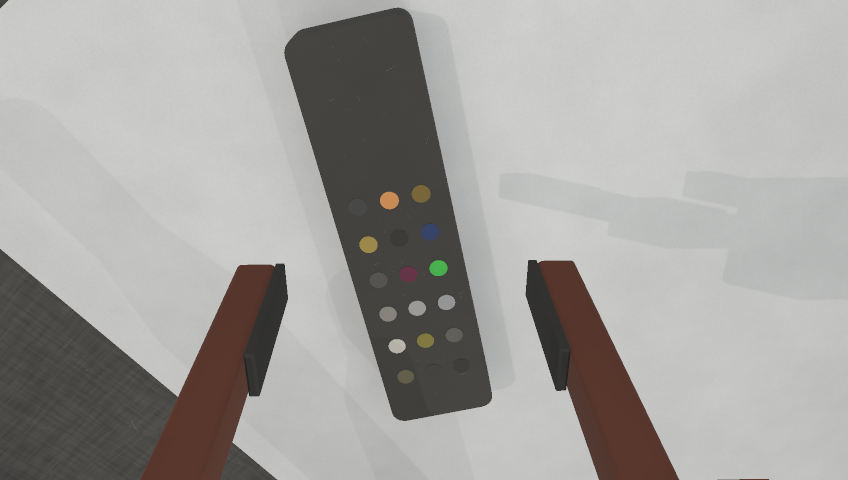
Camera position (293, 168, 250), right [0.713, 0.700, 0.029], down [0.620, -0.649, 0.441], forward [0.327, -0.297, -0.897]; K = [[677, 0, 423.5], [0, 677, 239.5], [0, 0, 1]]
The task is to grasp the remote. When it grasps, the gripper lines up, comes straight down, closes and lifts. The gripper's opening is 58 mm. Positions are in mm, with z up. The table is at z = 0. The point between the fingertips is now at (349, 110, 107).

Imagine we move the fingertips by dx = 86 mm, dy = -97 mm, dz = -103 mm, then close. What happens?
The fingers miss it, and close on air.
